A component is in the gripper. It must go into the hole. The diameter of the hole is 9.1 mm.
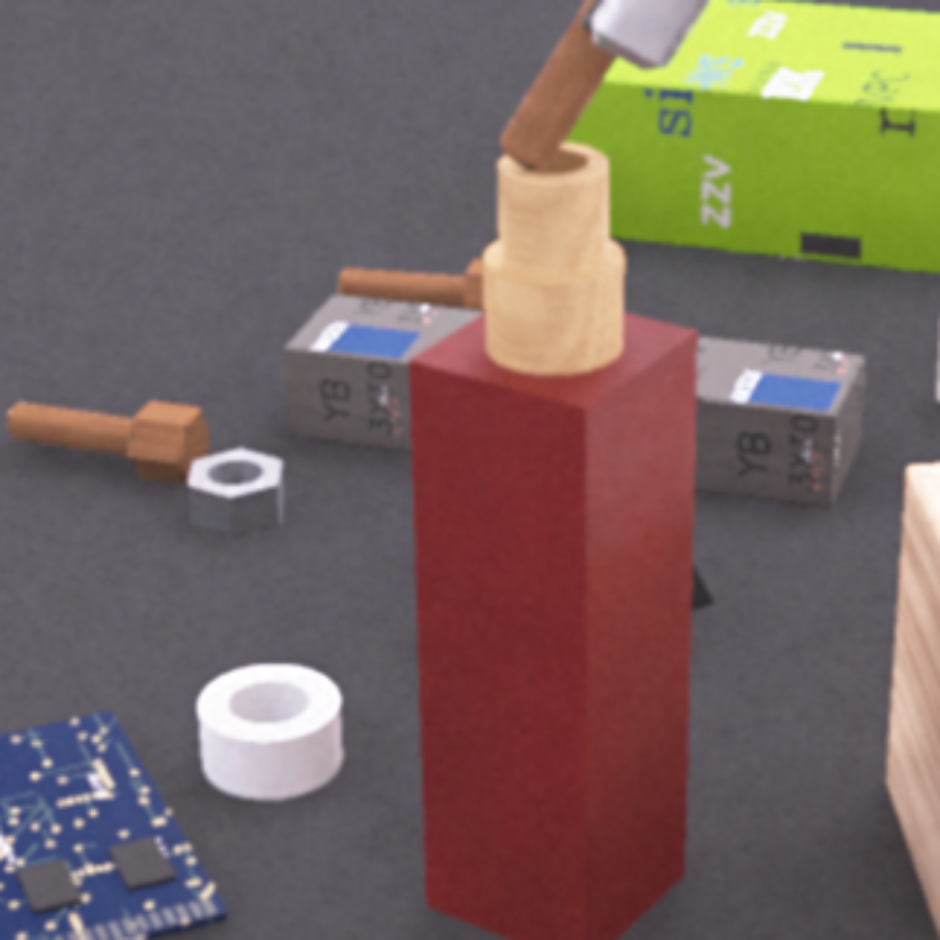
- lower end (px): (520, 159)
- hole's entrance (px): (553, 161)
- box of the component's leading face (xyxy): [502, 147, 537, 171]
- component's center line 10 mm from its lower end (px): (562, 91)
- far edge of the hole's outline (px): (553, 148)
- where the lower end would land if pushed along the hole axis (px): (520, 170)
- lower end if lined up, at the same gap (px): (553, 150)

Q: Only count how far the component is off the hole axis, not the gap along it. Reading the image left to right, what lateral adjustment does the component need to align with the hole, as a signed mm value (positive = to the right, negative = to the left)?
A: +4 mm

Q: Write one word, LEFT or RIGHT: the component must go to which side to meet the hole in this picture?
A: RIGHT

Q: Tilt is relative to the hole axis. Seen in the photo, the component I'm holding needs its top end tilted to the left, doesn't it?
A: Yes

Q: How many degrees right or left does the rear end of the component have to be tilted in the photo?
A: 32° left.

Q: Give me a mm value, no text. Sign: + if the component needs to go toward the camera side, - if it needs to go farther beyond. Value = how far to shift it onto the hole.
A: -3

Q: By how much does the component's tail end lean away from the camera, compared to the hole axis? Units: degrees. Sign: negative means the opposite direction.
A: 3
